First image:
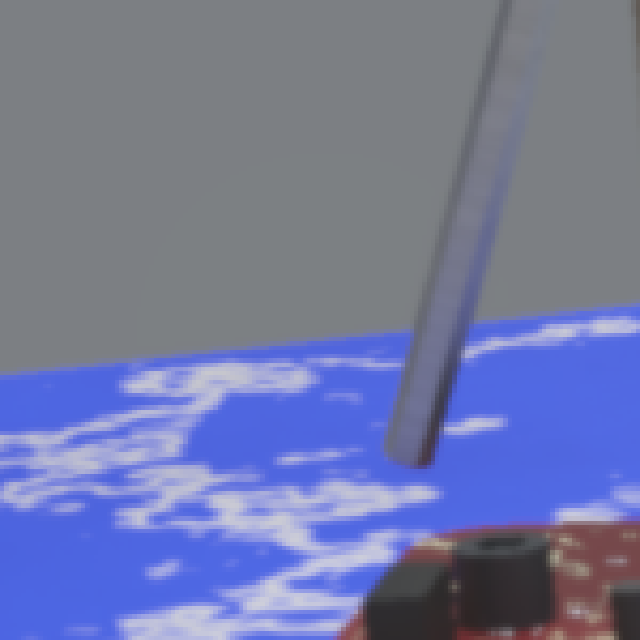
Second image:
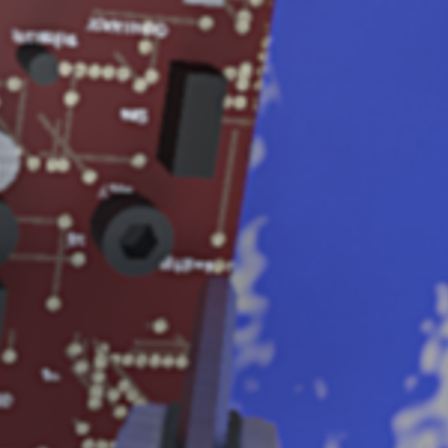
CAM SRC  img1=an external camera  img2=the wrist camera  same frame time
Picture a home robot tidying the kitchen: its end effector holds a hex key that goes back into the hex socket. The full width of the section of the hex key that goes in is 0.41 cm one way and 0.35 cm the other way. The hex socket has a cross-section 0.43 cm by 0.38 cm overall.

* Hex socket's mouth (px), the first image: (500, 543)
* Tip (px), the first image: (406, 461)
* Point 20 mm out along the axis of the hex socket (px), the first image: (478, 273)
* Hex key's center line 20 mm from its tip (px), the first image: (475, 204)
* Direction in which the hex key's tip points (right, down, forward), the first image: [-0.25, 0.94, 0.24]
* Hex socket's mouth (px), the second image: (138, 241)
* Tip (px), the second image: (218, 292)
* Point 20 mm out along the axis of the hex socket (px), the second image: (196, 310)
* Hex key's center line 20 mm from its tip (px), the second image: (210, 359)
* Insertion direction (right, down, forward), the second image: [-0.30, -0.30, 0.91]
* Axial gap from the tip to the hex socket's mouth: 5.7 mm
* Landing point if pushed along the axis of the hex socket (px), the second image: (201, 273)
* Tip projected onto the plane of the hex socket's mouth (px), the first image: (412, 536)
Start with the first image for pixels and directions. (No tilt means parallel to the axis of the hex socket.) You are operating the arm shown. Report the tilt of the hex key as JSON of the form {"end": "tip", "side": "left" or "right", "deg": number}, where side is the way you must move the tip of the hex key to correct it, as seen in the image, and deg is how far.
{"end": "tip", "side": "right", "deg": 19}
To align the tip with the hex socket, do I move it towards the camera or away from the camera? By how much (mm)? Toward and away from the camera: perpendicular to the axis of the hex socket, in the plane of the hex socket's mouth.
4.4 mm towards
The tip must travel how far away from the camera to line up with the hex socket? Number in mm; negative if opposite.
-4.4
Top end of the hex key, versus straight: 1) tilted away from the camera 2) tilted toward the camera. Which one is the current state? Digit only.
2
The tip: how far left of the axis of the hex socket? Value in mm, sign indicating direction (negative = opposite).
6.4
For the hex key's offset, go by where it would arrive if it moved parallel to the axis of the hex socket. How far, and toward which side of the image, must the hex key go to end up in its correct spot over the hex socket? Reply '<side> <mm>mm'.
right 6.4mm
